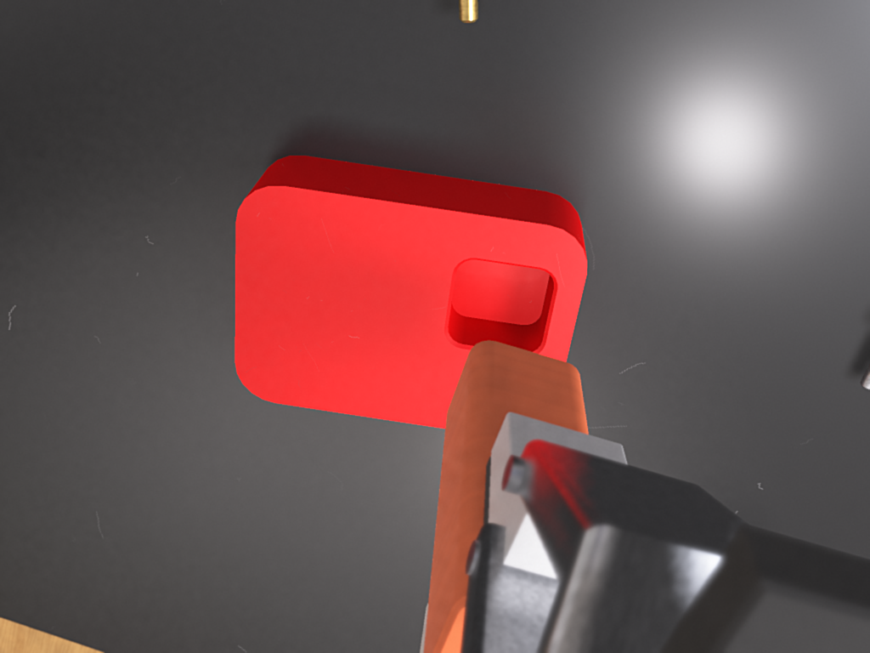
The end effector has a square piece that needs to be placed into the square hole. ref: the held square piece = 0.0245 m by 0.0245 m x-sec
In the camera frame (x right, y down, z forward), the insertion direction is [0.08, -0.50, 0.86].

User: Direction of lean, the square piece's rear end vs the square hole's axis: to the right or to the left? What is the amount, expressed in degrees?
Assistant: Right, 1°

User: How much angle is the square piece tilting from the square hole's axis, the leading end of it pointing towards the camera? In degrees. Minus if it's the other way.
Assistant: -1

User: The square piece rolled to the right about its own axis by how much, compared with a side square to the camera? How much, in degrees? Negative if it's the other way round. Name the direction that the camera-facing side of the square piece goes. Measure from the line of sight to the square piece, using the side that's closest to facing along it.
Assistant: 20

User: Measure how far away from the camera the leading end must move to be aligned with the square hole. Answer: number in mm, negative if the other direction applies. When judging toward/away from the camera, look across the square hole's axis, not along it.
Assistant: -1

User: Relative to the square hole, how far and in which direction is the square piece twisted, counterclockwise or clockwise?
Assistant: It's twisted 9° clockwise.

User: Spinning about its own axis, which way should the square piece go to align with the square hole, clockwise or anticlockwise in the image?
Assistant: It should go anticlockwise.

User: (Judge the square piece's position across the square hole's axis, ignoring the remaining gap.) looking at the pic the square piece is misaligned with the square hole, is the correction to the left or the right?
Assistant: to the left

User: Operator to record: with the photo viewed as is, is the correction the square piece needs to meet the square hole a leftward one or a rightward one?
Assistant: Leftward
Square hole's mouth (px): (499, 309)
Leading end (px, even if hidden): (512, 396)
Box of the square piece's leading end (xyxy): [446, 338, 580, 450]
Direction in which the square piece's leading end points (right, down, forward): [0.06, -0.48, 0.87]
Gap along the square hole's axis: 38 mm
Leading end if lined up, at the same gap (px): (495, 393)
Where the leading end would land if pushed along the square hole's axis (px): (513, 311)
